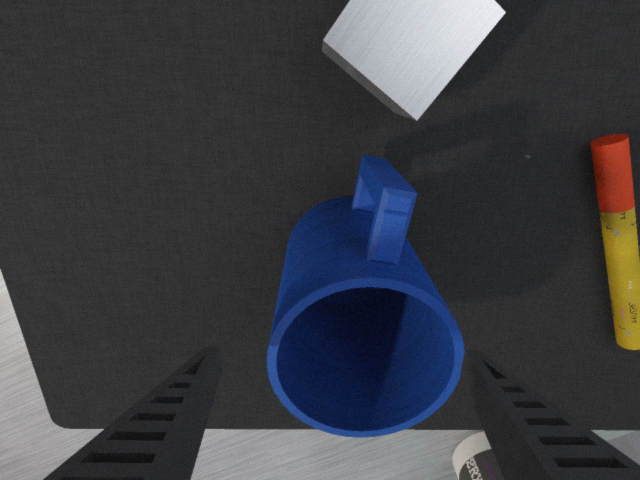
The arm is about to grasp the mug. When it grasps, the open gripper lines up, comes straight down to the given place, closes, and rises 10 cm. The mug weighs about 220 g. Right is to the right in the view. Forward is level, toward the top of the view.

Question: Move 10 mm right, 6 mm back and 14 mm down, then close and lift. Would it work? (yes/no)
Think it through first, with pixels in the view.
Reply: Open fingertips: (259, 345) and (474, 348)
Their height above the table: 98 mm
Way in: clear.
The fingers overlap it by 3 mm from their tips.
Width at the pads: 72 mm
Once gripped, the pads press on it about 5° from head-on.
Weight: about 220 g
Center of mass: (354, 278), 12 mm horizontally from the middle of where it's gripped
The pads can hold that.
Answer: yes

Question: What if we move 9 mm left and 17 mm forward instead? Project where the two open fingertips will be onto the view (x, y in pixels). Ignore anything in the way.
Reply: (188, 315) and (442, 319)

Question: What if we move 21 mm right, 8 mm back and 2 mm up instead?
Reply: (283, 382) and (521, 385)

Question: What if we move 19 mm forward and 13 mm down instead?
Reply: (224, 290) and (456, 294)

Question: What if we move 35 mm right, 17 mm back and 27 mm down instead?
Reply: (325, 349) and (518, 352)
